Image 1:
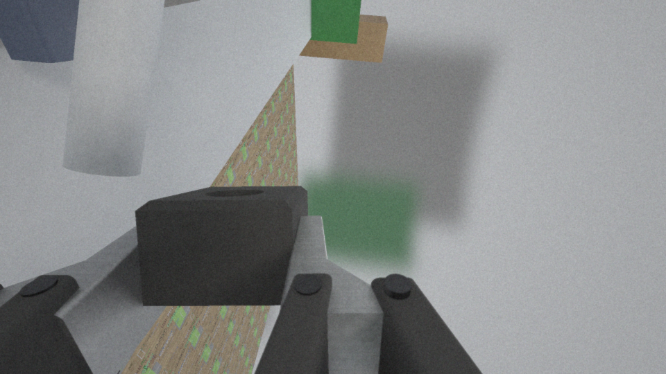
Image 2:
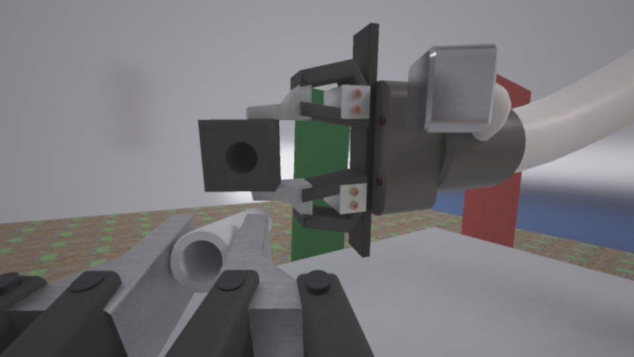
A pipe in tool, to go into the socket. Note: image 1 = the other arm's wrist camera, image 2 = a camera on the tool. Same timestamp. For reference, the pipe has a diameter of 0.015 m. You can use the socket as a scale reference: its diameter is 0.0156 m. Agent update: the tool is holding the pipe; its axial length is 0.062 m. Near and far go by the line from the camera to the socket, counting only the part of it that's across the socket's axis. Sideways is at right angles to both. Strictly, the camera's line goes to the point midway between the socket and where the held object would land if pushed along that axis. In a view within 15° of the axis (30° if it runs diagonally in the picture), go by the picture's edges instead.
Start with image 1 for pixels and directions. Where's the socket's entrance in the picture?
(235, 192)
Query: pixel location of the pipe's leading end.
(104, 169)
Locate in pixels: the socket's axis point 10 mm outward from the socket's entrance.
(233, 157)
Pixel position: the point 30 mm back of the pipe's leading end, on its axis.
(119, 46)
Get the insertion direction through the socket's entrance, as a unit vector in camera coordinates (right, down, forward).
[0.01, 0.99, 0.10]
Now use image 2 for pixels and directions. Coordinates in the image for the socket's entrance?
(241, 158)
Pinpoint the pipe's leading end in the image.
(256, 223)
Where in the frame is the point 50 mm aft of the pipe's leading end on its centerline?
(219, 248)
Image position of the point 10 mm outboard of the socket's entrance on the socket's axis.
(234, 161)
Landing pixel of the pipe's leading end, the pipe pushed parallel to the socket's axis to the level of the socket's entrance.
(259, 217)
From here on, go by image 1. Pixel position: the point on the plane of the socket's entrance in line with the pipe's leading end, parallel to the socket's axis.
(107, 197)
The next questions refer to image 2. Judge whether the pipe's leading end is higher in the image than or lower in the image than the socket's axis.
Lower
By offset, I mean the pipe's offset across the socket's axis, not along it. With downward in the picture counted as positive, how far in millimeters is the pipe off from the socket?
+30.1 mm
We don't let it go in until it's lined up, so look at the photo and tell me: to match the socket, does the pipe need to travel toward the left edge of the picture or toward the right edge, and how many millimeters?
Toward the left edge, 7.4 mm
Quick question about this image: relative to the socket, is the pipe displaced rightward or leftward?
It's displaced rightward.
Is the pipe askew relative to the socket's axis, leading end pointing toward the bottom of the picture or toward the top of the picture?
Down
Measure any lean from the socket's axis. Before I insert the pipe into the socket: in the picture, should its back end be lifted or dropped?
Dropped
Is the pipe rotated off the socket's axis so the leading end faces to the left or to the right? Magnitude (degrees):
Left, 1 degree
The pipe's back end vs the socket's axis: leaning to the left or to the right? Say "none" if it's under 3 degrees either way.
none
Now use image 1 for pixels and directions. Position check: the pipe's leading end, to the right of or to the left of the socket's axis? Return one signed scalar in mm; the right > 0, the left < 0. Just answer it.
-29.6
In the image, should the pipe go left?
No
